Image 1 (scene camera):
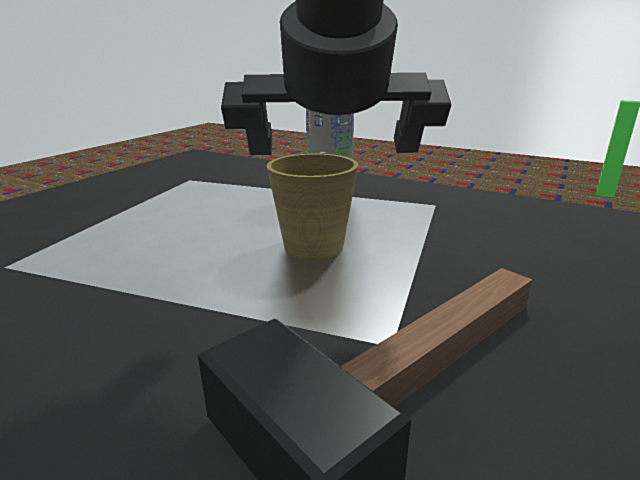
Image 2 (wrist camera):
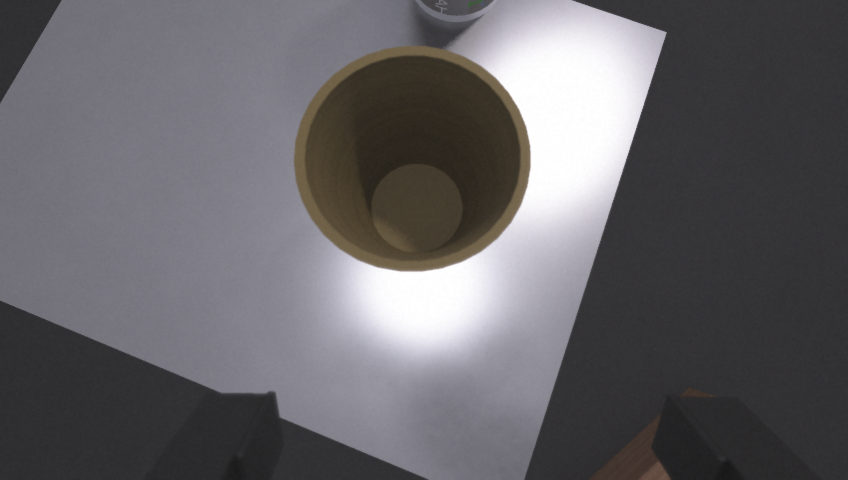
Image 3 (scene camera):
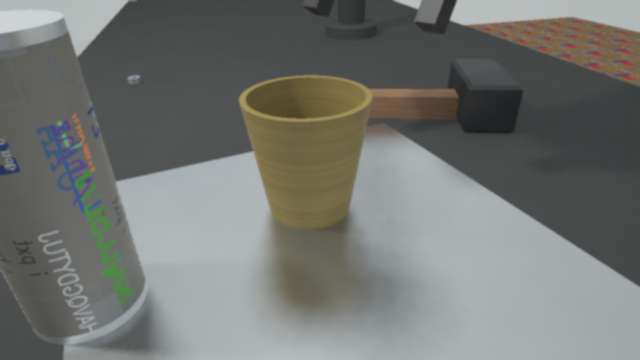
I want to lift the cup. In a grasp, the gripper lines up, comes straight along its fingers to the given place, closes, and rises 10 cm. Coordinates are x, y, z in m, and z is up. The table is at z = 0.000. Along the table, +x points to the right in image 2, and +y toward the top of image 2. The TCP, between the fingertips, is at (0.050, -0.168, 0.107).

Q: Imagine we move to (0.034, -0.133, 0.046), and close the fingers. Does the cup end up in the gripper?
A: No
